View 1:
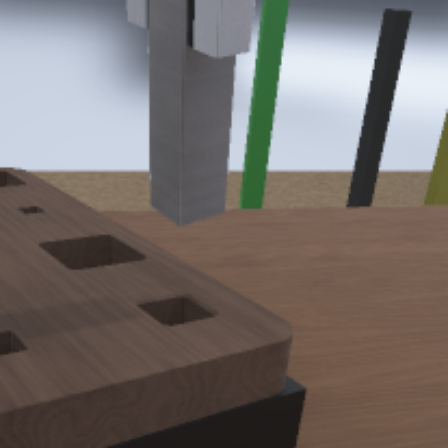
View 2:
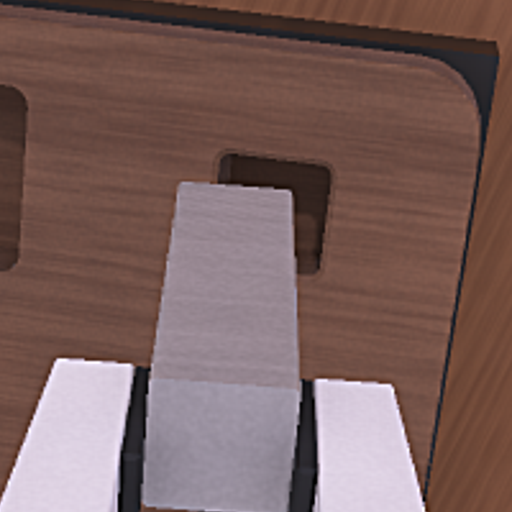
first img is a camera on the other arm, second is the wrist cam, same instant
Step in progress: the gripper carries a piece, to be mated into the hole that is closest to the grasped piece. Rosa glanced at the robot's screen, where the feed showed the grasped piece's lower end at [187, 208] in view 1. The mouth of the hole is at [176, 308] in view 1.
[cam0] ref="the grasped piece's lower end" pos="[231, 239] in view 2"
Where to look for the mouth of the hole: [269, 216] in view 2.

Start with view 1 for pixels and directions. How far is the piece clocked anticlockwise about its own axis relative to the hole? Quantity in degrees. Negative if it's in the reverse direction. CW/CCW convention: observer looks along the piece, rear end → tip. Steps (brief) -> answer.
Across its tip, its midline runs from [163, 215] to [209, 201]
Matched to the hole, that would run from [163, 215] to [210, 201]
So it's rolled about 1° anticlockwise
Answer: 1
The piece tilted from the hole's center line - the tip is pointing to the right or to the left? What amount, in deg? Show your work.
Tip at [187, 208]
30 mm back along its center line: [190, 97]
If it were straight, that would be at [196, 92]
The difference has a component of 5.2 px to the left
At about 3.94 px/mm, that's 5.2 / 3.94 = 1.3 mm
Its rear end leans asin(1.3 / 30) = 2° that way, so its tip points to the right
Answer: 2° right
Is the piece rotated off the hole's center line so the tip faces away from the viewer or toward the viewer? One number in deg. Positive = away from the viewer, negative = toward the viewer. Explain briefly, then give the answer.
If it were straight, the piece would be seen about 75° from end-on
It's seen about 63° from end-on
Its rear end leans 75 - 63 = 12° toward the viewer, so its tip points away from the viewer
Answer: 12
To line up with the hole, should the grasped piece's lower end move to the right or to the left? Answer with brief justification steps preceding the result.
Tip at [187, 208], hole at [176, 308]
Gap along the axis ≈ 28.8 mm
Pushed straight in, it lands at [179, 304]
Its miss has a component of 3.2 px to the right
Scale that way ≈ 3.36 px/mm
Offset = 3.2 / 3.36 = 1.0 mm
Answer: Left
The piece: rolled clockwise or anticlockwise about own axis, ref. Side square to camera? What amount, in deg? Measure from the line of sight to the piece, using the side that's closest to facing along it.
35° anticlockwise
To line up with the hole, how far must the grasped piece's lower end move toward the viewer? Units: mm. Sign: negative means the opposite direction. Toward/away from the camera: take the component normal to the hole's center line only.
3.2
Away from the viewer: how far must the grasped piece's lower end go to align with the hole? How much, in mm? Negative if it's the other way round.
-3.2
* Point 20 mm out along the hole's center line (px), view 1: [181, 242]
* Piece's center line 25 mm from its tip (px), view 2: [227, 316]
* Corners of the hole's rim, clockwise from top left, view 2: [219, 152], [332, 167], [318, 278], [208, 263]
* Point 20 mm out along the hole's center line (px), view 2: [252, 245]
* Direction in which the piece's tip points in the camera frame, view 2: [0.04, -0.48, 0.88]
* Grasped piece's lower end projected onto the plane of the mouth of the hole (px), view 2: [258, 198]
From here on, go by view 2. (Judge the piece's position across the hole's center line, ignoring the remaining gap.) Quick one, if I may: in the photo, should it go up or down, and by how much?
Down, 2.8 mm
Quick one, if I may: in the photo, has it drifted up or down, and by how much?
Up, 2.8 mm
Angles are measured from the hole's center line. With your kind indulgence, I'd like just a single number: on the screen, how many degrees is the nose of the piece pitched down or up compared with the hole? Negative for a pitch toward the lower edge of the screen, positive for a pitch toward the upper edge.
+9°
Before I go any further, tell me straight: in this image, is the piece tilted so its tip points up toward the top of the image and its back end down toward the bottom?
Yes
